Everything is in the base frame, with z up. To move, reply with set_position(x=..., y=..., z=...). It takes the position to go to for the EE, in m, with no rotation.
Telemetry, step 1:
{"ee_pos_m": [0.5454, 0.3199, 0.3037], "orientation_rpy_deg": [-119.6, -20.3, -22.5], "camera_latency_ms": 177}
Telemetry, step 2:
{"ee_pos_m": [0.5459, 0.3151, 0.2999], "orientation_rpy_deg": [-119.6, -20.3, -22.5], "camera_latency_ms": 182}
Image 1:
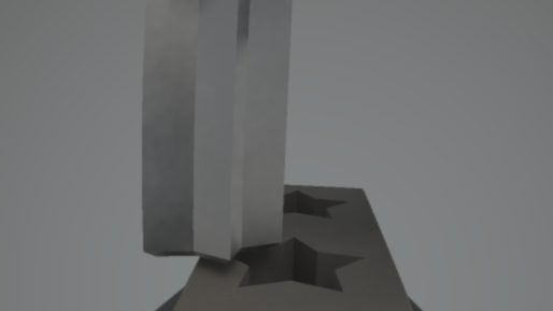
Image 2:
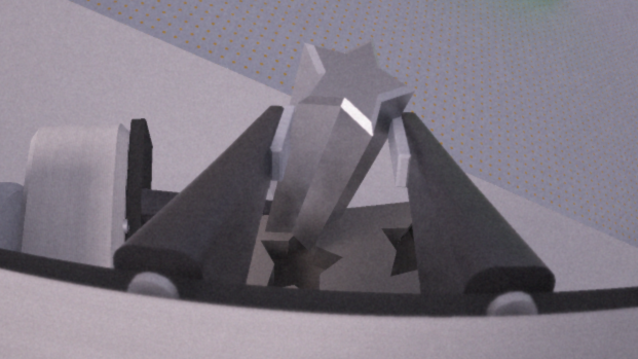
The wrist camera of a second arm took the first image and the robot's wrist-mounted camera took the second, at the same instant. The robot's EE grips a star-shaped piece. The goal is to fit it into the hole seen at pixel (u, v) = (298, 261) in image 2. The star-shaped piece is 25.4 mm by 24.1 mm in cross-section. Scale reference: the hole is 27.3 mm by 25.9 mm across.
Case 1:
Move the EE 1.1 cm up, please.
set_position(x=0.5459, y=0.3151, z=0.3109)
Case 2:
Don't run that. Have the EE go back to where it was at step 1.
set_position(x=0.5454, y=0.3199, z=0.3037)
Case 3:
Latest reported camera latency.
182 ms
